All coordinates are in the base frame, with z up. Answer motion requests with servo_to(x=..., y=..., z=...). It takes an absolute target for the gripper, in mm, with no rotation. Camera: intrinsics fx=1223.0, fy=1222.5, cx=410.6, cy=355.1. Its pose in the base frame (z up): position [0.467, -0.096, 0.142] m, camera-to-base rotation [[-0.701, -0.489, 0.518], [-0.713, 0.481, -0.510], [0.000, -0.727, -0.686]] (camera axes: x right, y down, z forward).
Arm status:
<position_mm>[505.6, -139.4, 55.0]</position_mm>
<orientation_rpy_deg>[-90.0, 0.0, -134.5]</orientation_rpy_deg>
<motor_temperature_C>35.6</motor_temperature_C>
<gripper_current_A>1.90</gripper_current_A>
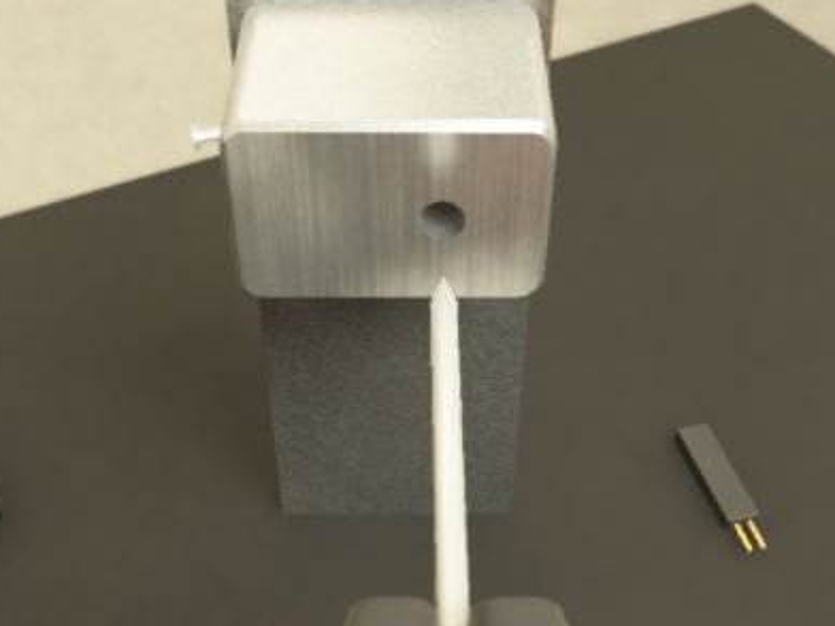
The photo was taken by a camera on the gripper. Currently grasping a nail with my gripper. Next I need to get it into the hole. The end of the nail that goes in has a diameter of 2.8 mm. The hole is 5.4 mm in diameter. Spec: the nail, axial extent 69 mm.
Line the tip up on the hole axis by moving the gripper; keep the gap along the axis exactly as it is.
servo_to(x=505.5, y=-139.5, z=55.5)
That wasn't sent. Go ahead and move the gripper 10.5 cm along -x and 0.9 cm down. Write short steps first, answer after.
Now at [505.6, -139.4, 55.0]
Move by [-105.0, 0.0, -9.0]
x: 505.6 - 105.0 = 400.6
y: -139.4 + 0.0 = -139.4
z: 55.0 - 9.0 = 46.0
Answer: servo_to(x=400.6, y=-139.4, z=46.0)
